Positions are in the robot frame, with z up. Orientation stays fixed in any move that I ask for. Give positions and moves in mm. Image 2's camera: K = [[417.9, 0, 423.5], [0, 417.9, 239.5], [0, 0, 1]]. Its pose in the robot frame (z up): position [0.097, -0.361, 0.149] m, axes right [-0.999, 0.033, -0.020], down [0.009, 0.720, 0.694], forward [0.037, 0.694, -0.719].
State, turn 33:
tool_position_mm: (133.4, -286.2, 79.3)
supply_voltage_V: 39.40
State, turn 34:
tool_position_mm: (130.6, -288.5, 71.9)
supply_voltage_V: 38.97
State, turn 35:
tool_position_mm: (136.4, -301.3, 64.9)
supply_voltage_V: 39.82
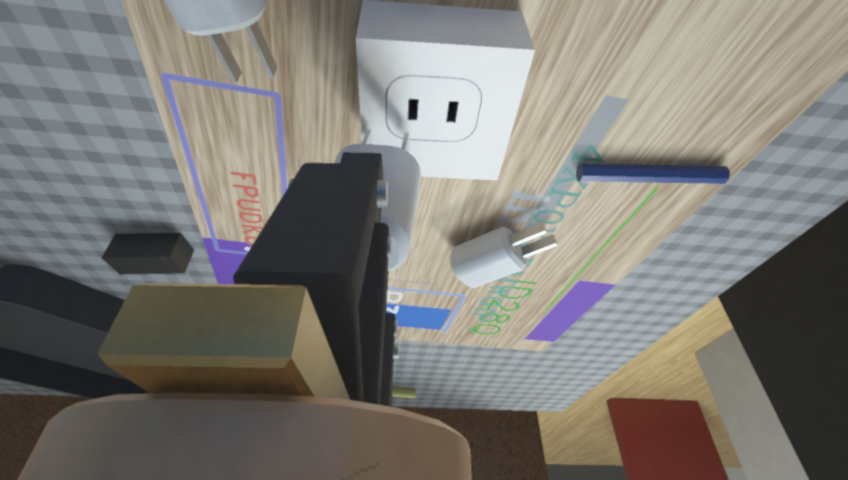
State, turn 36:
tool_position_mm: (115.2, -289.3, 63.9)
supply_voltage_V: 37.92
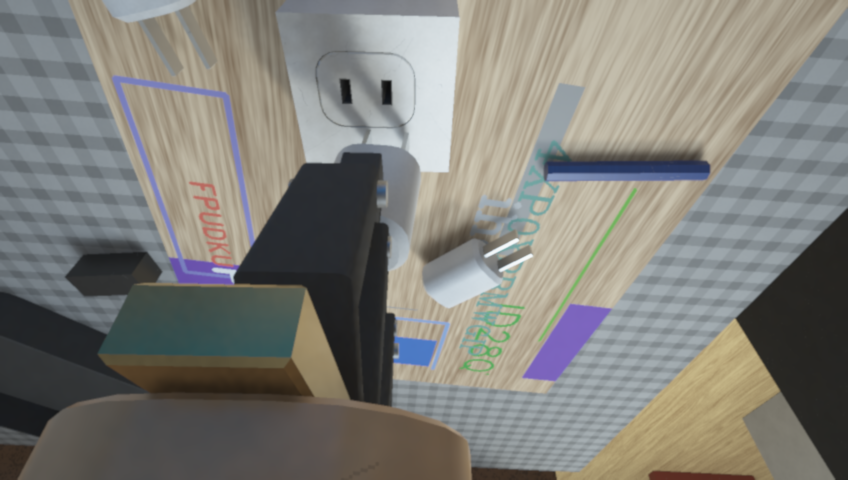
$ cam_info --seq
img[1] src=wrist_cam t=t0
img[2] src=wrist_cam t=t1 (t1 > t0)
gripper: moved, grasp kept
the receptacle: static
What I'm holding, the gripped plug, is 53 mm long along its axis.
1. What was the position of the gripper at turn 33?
(133.4, -286.2, 79.3)
